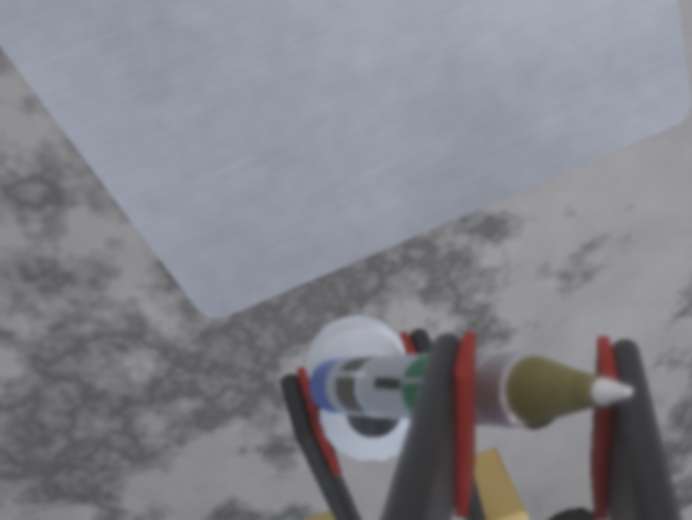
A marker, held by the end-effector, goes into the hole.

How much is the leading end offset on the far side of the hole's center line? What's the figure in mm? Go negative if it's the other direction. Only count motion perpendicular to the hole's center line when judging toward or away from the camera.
-10
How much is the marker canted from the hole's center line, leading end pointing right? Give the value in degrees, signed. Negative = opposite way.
-22
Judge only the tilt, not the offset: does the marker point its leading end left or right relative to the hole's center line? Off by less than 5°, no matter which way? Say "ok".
Left
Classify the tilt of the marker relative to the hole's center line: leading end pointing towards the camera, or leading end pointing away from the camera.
Away
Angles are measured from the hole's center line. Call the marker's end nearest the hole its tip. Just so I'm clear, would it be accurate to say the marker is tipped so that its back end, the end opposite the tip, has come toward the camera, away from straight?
Yes
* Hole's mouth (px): (374,411)
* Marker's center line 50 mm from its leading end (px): (443,388)
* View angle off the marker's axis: 22°
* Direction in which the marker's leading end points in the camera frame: [-0.58, 0.01, 0.82]
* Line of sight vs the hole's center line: 17°
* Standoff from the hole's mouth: 5 mm
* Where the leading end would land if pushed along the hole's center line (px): (333,380)
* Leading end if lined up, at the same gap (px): (376,417)
